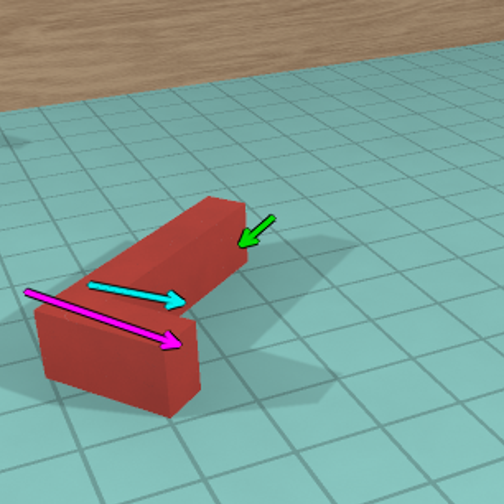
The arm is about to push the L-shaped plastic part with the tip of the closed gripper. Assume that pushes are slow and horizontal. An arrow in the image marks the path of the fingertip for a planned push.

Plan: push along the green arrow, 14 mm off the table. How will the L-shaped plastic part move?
It slides along with almost no turn.
